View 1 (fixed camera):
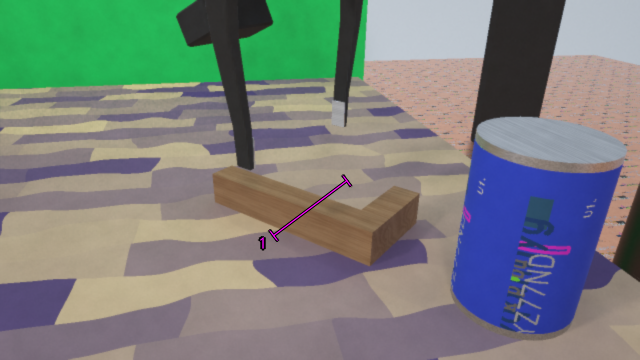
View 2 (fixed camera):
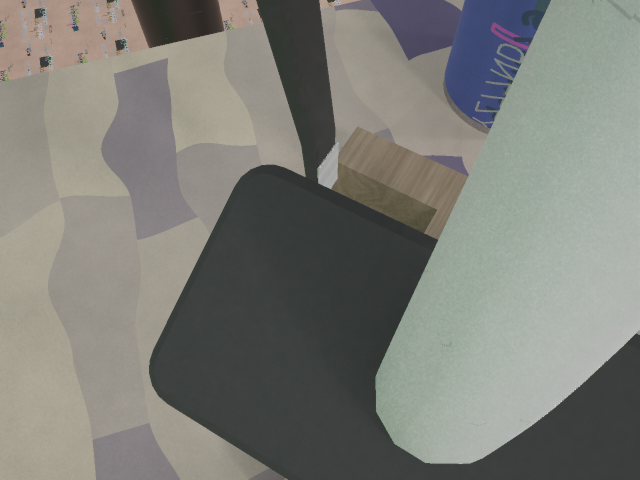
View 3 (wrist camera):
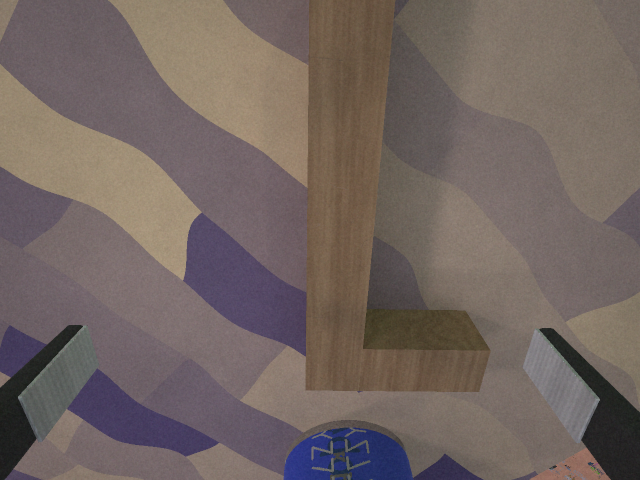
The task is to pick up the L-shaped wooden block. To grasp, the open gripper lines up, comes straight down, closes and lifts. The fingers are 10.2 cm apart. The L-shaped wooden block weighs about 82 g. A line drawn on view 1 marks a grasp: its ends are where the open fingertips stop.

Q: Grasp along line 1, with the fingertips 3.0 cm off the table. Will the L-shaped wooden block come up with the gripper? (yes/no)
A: no
